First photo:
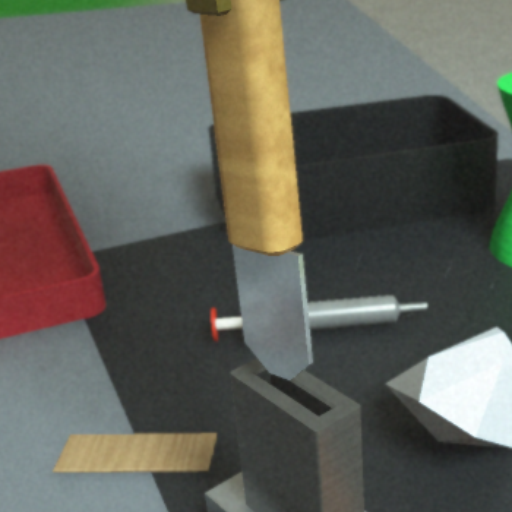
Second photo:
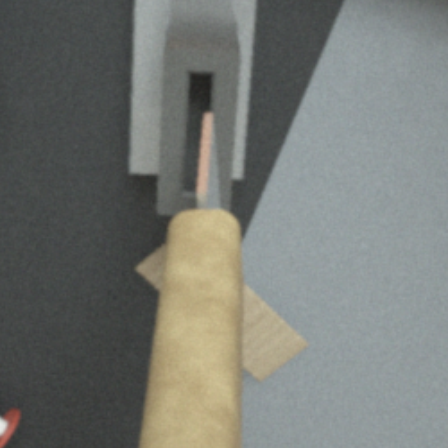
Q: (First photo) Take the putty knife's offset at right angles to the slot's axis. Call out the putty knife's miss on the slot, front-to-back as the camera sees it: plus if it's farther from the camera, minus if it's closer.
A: -1.8 mm
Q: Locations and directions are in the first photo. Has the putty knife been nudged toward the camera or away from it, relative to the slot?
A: Toward it
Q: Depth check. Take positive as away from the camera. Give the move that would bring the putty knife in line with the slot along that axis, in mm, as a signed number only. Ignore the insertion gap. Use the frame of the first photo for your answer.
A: +1.8
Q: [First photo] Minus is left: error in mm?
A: -3.4 mm
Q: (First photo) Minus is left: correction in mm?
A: 3.4 mm
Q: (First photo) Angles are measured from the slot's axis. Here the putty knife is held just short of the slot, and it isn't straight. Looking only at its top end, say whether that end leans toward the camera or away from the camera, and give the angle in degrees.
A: Away from the camera, 6°
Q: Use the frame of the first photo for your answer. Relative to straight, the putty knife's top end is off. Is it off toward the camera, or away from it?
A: away
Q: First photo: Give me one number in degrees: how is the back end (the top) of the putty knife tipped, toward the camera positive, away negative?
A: -6°
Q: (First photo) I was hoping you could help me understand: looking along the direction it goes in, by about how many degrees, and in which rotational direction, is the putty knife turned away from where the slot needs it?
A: 7° counterclockwise
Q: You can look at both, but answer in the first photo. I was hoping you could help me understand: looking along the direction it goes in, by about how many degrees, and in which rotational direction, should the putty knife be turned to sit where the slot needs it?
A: 7° clockwise
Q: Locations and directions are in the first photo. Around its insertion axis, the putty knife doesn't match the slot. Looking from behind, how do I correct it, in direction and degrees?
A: Clockwise by 7°
